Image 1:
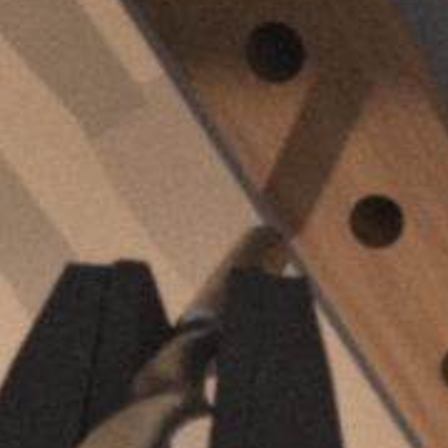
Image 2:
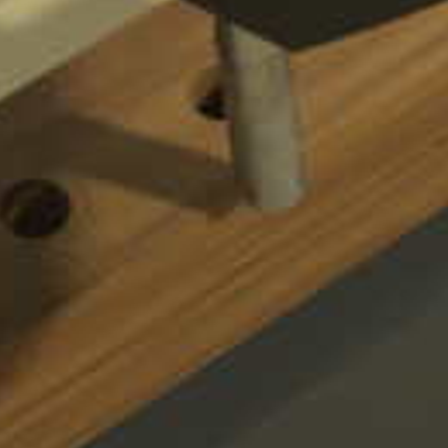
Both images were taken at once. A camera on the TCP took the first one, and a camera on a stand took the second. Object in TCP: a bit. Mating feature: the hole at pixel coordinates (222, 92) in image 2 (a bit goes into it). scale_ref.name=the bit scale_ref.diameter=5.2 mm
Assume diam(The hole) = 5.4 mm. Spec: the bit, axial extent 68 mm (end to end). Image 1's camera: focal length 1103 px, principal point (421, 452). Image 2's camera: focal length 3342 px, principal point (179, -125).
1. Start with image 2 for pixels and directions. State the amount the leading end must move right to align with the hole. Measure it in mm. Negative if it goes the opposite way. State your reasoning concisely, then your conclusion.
Leading end at (271, 186), hole at (222, 92)
Gap along the axis ≈ 2.2 mm
Pushed straight in, it lands at (270, 203)
Its miss has a component of 50.1 px right
Scale that way ≈ 13.21 px/mm
Offset = 50.1 / 13.21 = 3.8 mm
Final answer: -3.8

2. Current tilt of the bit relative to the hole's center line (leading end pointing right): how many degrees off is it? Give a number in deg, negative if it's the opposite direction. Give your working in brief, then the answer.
Leading end at (271, 186)
10 mm back along its center line: (260, 108)
If it were straight, that would be at (273, 106)
The difference has a component of 12.5 px left
At about 13.9 px/mm, that's 12.5 / 13.9 = 0.9 mm
Its rear end leans asin(0.9 / 10) = 5° that way, so its leading end points right
Final answer: 5

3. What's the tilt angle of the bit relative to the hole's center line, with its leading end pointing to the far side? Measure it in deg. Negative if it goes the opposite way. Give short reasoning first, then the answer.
If it were straight, the bit would be seen about 35° from end-on
It's seen about 35° from end-on
Its rear end leans 35 - 35 = 0°
Final answer: 0

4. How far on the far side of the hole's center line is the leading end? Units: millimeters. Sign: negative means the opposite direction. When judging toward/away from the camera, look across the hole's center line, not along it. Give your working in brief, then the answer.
Image 2: leading end at (271, 186), hole at (222, 92)
Image 1: leading end at (263, 251), hole at (376, 221)
Let g be the gap along the axis, d the offset away from image 2's camera, and s the offset to the right in image 2
s ≈ 3.8 mm
In image 2 it looks -7.0 mm out along the axis: 0.6 g + 0.8 d - 0.01 s = -7.0
In image 1 it looks -10.3 mm across the axis (right is positive): 1.0 d - 0.01 s = -10.3
Solving: g = 2.1 mm, d = -10.3 mm
Final answer: -10.3
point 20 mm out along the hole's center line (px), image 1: (368, 292)
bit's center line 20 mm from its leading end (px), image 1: (229, 305)
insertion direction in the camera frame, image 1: [0.00, -0.46, 0.89]
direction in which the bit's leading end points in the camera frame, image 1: [0.00, -0.38, 0.92]
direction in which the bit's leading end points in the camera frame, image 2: [0.10, 0.64, 0.77]
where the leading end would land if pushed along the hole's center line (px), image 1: (266, 244)

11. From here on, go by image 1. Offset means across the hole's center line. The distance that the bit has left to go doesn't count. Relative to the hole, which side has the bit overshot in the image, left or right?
Left

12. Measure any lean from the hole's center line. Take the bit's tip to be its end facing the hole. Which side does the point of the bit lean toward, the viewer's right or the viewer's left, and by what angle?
The viewer's right, 2°
